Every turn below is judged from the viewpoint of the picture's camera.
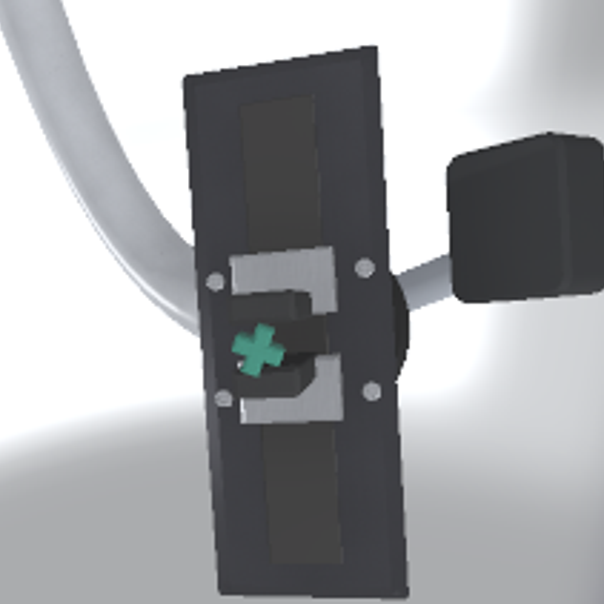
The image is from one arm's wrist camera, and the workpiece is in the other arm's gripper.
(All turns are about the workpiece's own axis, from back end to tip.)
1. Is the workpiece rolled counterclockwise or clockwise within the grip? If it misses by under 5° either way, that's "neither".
Clockwise
